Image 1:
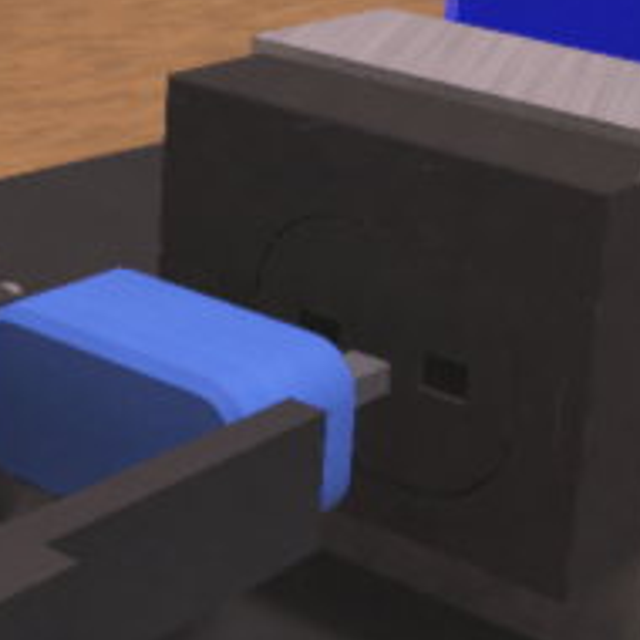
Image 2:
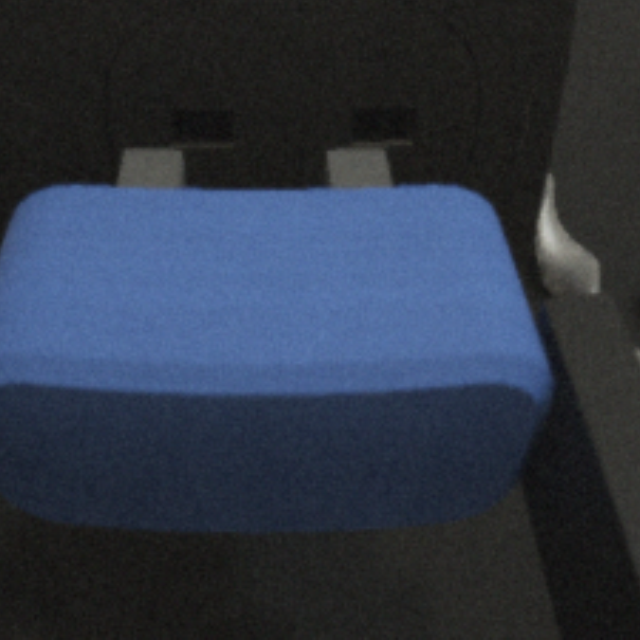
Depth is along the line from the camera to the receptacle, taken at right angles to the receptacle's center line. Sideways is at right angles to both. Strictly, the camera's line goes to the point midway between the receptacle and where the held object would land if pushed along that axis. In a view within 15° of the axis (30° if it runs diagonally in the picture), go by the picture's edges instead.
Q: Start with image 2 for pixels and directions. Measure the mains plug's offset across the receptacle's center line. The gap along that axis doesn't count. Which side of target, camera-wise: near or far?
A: Near.
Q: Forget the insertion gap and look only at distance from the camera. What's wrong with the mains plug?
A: Too close to the camera.
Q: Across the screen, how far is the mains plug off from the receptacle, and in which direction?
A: 4.6 mm to the left
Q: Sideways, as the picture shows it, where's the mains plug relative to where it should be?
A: Too far left
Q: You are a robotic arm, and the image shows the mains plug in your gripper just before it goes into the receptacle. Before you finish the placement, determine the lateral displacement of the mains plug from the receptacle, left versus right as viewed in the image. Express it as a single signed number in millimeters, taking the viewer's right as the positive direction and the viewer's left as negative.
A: -4.6 mm
